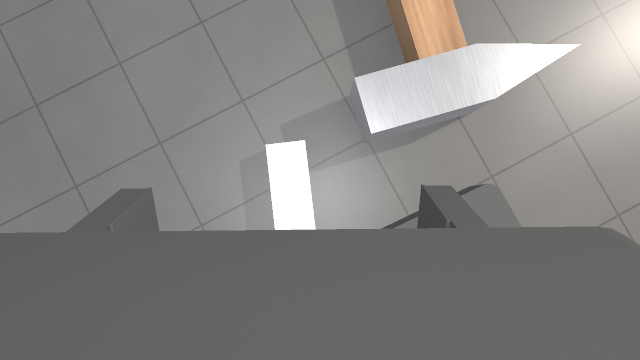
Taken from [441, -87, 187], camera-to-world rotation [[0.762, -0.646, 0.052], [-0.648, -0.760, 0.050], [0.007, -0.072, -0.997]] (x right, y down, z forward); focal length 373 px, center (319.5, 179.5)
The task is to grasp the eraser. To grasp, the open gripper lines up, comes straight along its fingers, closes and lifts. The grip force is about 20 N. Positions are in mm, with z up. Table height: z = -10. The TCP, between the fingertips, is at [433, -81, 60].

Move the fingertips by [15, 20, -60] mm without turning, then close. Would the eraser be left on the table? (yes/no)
no

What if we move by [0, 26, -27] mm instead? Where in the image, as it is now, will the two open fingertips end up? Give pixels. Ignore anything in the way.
[145, 163] and [360, 161]

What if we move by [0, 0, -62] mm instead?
[209, 210] and [385, 208]

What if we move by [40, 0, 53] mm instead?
[198, 86] and [636, 82]

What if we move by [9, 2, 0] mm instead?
[172, 190] and [433, 187]

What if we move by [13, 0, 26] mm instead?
[153, 180] and [481, 177]
